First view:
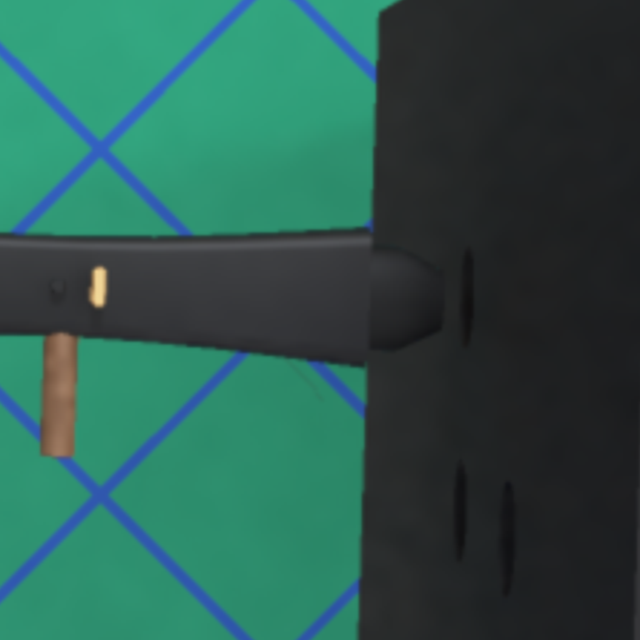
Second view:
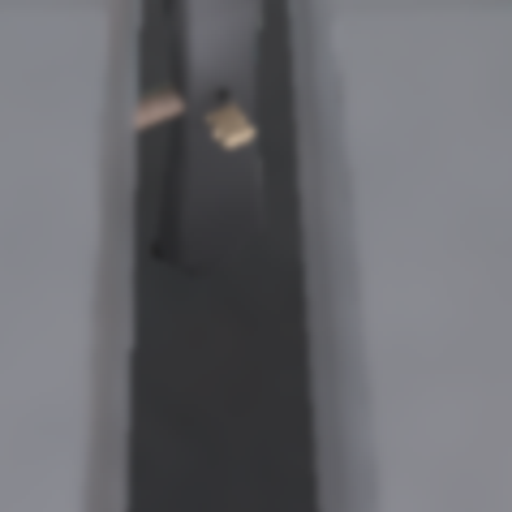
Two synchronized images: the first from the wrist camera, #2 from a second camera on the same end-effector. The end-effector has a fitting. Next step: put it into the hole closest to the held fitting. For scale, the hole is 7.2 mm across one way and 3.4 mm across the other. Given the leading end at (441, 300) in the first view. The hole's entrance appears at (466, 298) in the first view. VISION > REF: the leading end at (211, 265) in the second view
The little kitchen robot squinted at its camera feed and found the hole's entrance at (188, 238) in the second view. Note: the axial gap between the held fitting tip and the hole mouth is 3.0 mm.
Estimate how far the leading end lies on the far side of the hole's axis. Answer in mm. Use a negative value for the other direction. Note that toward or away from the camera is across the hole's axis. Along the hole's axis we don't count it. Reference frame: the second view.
-4

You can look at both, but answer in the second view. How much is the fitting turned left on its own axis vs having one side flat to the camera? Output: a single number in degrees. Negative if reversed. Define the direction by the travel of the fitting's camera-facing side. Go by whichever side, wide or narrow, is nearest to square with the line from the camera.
-27.5

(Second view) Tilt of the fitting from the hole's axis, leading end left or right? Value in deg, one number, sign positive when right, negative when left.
0.2

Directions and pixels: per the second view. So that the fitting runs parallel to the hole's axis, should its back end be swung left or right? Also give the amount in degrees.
right, 0.2°

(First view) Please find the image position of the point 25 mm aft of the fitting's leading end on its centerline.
(54, 285)

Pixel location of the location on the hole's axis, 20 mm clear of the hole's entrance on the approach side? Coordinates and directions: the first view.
(170, 288)

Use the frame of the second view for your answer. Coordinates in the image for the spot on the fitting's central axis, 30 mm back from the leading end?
(213, 32)

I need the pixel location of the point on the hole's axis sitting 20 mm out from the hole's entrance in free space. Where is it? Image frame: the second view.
(188, 97)

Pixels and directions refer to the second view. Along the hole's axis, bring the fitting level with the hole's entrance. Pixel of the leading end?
(211, 284)

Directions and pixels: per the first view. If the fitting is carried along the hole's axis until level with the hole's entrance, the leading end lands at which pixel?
(487, 301)
